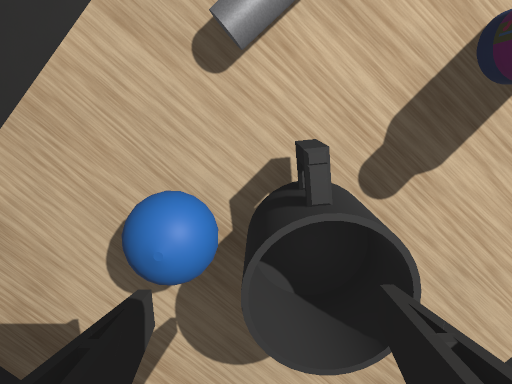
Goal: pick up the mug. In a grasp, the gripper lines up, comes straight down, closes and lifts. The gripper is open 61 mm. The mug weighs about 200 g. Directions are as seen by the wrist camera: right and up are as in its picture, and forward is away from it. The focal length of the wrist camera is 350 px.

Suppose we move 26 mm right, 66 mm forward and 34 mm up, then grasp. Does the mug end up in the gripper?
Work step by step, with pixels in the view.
Open fingertips: [250, 186] and [383, 183]
Their height above the table: 66 mm
Way in: clear.
Between the pads: nothing. They close 3 mm short of it.
Answer: No
